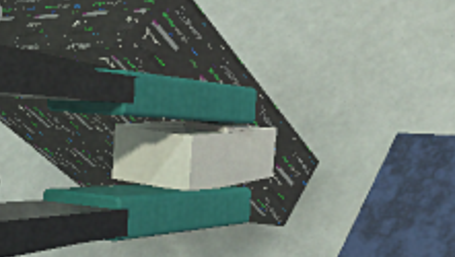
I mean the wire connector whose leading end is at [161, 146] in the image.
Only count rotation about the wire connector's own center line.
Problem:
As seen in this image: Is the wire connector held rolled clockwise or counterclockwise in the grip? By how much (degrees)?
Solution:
5° counterclockwise
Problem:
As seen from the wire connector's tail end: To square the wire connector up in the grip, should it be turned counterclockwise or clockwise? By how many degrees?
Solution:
5° clockwise
